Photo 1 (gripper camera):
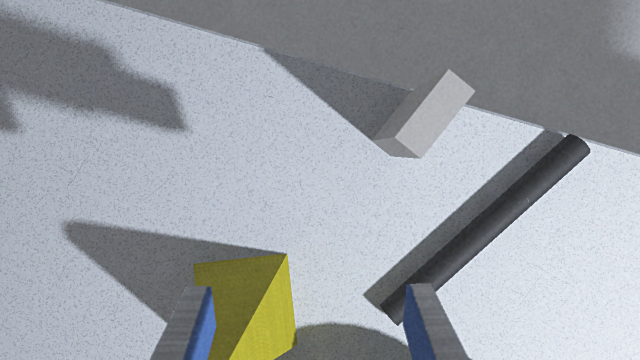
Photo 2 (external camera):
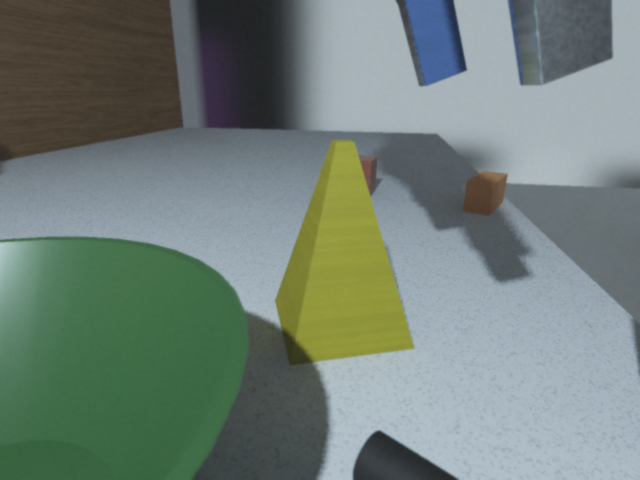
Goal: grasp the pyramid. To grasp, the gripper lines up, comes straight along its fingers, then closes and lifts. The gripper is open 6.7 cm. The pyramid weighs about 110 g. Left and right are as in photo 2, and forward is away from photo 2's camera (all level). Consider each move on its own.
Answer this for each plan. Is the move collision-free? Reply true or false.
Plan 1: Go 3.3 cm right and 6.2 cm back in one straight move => true
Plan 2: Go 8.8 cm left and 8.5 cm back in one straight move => true
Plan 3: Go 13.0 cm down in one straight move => false
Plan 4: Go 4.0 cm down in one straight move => true
